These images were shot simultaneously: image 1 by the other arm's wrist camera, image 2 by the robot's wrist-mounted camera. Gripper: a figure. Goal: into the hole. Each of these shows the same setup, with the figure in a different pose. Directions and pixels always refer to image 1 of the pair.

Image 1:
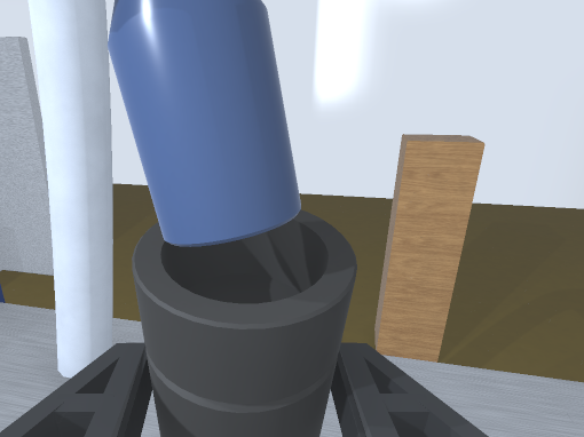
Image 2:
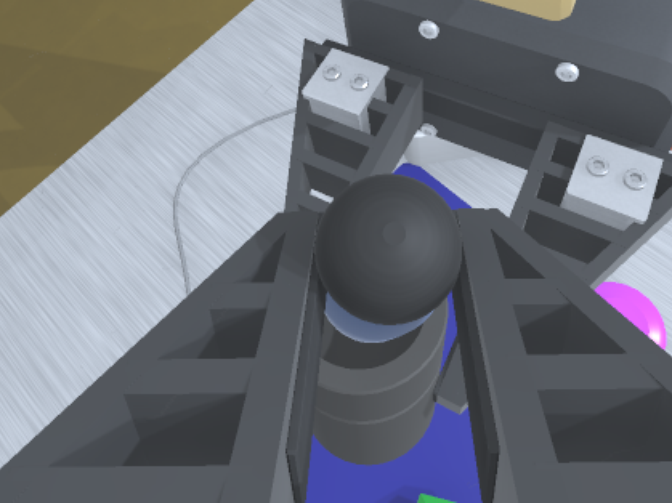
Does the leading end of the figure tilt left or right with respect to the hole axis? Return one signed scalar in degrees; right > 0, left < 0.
+14
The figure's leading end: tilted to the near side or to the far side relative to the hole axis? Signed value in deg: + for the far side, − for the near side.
-17
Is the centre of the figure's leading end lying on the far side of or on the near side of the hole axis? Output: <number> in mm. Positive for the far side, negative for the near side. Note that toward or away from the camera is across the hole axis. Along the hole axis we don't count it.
-1

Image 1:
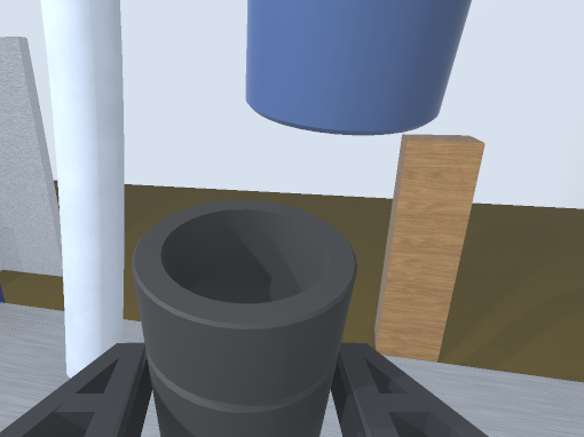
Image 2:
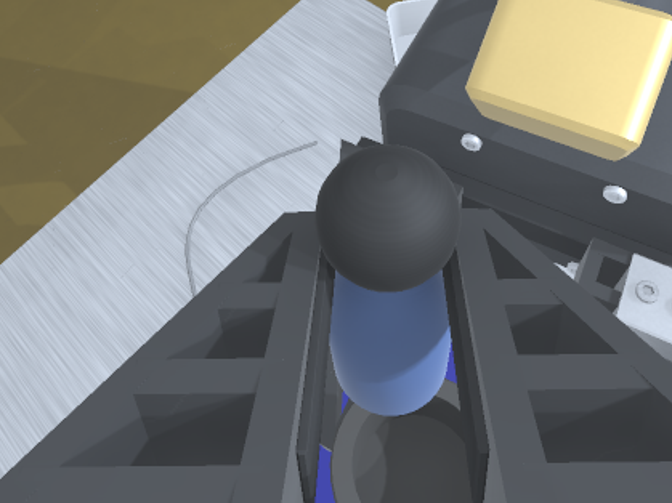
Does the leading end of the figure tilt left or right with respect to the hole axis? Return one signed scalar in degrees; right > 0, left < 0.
0
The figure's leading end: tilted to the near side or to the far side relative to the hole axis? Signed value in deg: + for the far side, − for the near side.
0
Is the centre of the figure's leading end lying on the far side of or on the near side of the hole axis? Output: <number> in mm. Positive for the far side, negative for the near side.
-6

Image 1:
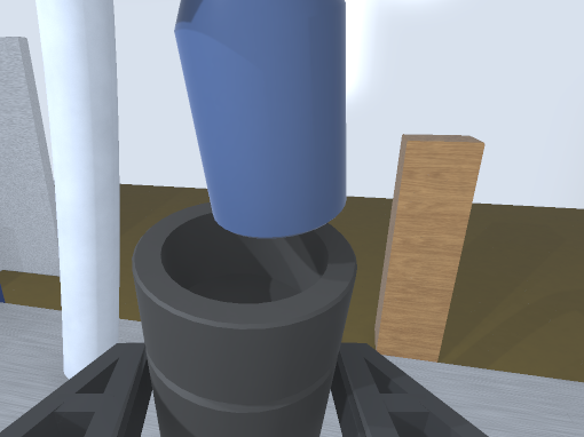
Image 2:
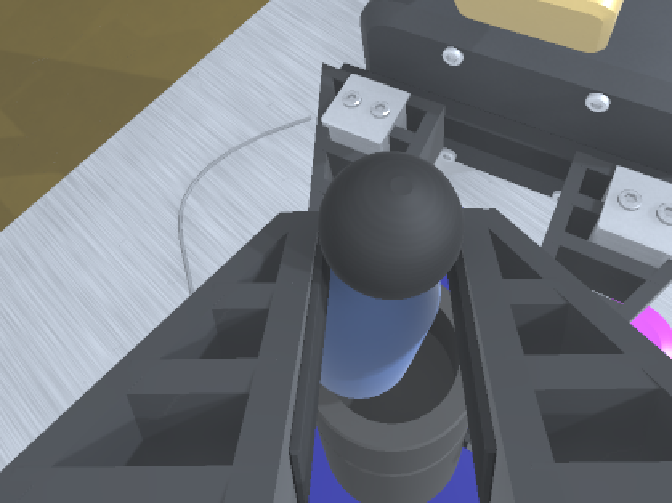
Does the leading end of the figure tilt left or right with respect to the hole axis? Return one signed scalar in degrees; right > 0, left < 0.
+10
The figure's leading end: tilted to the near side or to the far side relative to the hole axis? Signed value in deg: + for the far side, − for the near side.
0
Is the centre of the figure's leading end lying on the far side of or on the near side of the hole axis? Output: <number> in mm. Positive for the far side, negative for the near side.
+3
